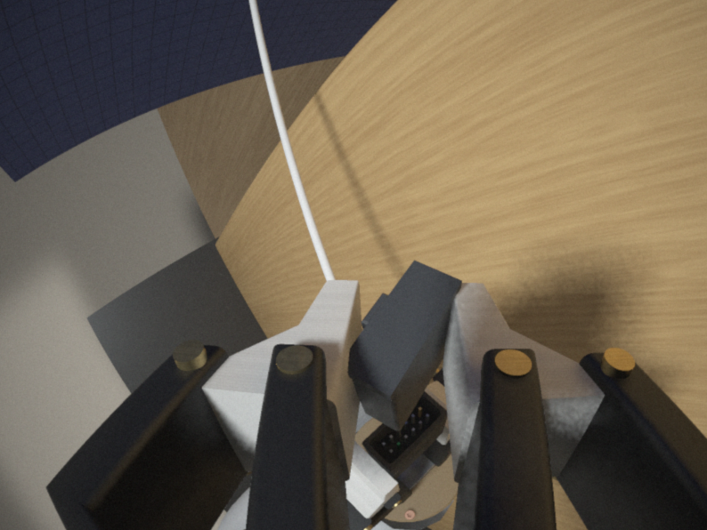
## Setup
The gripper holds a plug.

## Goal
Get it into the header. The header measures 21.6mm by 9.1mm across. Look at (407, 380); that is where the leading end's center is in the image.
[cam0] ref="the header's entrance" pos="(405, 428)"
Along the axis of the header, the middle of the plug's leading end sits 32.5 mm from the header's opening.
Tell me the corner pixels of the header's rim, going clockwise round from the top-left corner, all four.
(367, 443), (420, 392), (443, 412), (390, 465)

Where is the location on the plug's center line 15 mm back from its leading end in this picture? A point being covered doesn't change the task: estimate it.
(405, 348)

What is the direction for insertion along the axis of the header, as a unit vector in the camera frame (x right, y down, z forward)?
[0.01, 0.56, 0.83]

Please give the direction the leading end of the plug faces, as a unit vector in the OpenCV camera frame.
[0.01, 0.56, 0.83]

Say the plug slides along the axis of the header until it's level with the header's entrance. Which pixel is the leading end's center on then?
(409, 421)

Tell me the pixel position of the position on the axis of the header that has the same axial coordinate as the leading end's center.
(402, 390)

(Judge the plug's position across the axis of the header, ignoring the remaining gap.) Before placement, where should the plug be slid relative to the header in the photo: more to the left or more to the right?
It should be slid more to the left.

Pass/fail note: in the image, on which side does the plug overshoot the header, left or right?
Right

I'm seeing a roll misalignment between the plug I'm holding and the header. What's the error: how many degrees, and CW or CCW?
14° CCW

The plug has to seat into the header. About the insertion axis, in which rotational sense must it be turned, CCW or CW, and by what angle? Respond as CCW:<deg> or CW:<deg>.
CW:14

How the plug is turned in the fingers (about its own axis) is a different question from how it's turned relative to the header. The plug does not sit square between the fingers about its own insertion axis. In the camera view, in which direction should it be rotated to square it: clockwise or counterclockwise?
Counterclockwise

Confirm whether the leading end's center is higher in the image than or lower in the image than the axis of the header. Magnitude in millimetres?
2 mm higher

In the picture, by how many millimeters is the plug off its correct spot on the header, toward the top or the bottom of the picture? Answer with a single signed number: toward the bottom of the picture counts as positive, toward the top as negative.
-2 mm
